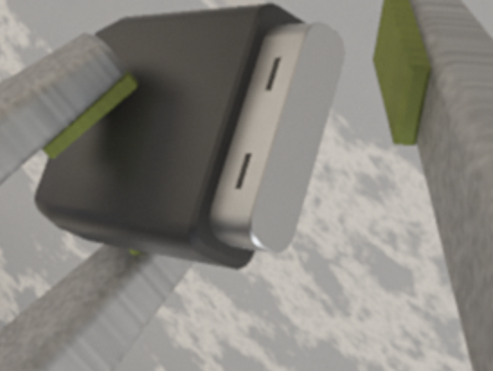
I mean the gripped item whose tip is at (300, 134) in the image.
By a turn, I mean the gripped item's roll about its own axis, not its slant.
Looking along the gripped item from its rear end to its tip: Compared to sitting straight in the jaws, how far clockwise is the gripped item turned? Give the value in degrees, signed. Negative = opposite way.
22
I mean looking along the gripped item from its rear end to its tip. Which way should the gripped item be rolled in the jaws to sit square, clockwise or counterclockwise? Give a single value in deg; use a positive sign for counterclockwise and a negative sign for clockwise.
22
